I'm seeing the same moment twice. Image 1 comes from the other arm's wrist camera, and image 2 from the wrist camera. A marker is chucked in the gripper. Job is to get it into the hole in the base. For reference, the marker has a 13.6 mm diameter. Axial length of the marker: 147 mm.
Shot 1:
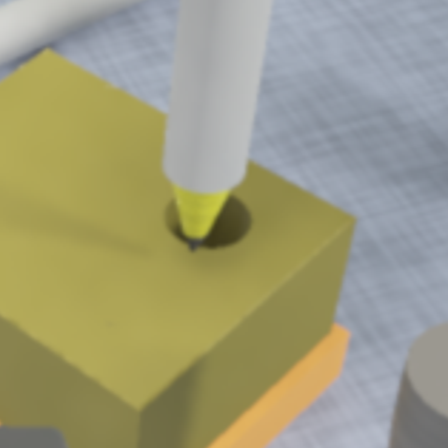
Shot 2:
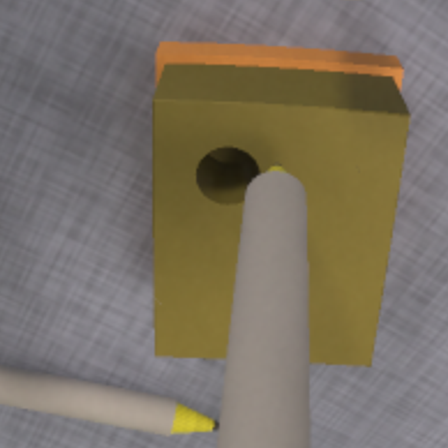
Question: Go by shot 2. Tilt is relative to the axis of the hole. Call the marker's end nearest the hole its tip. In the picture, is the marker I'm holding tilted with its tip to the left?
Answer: No
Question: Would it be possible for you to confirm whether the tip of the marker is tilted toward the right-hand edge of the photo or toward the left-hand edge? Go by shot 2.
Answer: It is tilted toward the right-hand edge.
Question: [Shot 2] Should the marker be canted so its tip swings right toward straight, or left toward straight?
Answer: Left
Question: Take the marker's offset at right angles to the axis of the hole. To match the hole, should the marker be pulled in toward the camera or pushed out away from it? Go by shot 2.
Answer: Pushed out
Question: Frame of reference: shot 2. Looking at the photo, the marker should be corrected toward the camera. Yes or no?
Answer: No
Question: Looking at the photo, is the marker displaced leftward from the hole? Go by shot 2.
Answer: No
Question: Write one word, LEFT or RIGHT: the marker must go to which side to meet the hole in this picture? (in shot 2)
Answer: LEFT
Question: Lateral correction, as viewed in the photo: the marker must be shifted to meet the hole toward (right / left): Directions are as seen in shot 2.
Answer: Left
